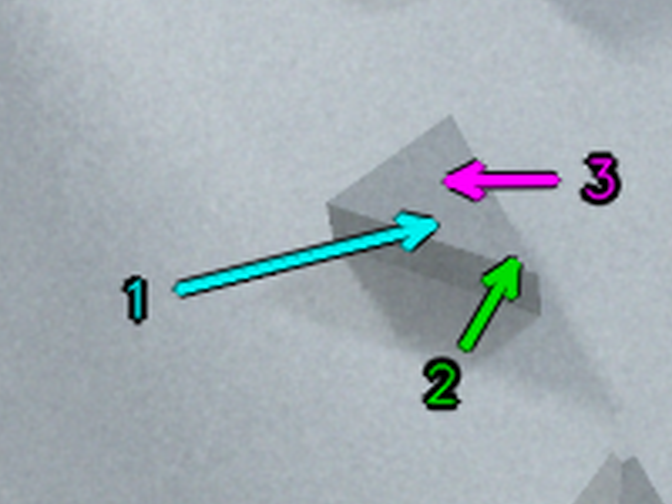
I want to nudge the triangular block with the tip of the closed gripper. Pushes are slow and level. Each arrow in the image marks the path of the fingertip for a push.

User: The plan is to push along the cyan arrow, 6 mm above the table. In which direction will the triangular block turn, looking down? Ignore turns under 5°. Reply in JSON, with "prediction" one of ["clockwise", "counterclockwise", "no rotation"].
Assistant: {"prediction": "clockwise"}
